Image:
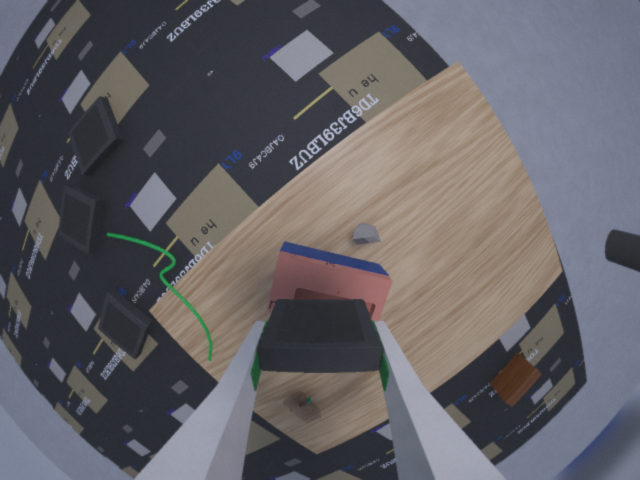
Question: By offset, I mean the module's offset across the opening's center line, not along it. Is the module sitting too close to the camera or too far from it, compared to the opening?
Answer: Too close
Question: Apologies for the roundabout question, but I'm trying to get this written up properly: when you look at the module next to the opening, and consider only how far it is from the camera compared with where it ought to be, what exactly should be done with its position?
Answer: Move it farther from the camera
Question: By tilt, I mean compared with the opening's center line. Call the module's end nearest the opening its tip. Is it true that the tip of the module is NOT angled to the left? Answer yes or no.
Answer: yes
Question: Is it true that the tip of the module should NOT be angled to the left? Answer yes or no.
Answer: no
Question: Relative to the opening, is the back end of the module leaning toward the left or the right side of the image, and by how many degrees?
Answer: Toward the left side, 2 degrees
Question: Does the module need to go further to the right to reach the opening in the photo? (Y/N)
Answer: Y
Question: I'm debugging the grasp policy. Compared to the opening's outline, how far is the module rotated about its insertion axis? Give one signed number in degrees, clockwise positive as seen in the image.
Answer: -14°
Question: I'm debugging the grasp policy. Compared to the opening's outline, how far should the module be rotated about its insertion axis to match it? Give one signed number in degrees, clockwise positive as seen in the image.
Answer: 14°
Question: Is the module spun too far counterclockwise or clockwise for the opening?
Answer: Counterclockwise
